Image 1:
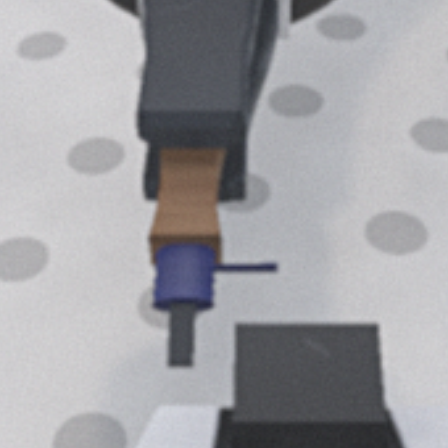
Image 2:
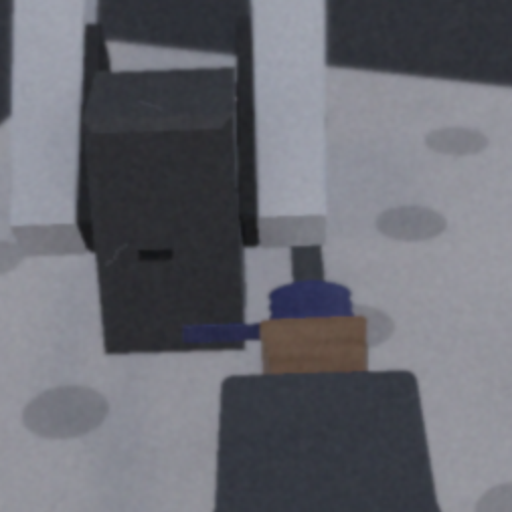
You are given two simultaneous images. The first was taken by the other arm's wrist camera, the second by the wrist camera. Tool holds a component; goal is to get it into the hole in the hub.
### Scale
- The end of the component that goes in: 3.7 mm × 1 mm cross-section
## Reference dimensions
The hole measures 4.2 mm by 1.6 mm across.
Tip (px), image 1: [180, 365]
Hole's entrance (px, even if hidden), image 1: [312, 400]
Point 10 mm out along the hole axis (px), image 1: [310, 343]
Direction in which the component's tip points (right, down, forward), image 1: [0.03, 0.77, -0.63]
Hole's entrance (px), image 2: [155, 255]
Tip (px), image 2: [305, 249]
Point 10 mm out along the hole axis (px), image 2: [149, 299]
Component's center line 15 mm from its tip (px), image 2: [311, 315]
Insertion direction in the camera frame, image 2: [0.02, -0.33, 0.95]
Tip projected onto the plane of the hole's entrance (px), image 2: [304, 232]
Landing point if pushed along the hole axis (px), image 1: [178, 389]
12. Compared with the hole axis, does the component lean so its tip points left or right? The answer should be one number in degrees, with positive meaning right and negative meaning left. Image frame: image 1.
+1
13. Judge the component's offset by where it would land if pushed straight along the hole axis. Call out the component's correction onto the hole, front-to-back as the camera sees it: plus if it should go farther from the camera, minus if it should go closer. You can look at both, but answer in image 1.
+2.0 mm
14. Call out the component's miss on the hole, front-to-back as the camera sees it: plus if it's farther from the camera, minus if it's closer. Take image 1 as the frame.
-2.0 mm
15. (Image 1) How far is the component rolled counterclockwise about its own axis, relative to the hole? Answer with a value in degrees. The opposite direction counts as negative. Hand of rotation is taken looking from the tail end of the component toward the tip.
0
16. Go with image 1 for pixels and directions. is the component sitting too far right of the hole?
no
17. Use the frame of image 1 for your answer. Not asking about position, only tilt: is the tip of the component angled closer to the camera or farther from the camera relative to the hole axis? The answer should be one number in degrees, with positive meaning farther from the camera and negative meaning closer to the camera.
+1
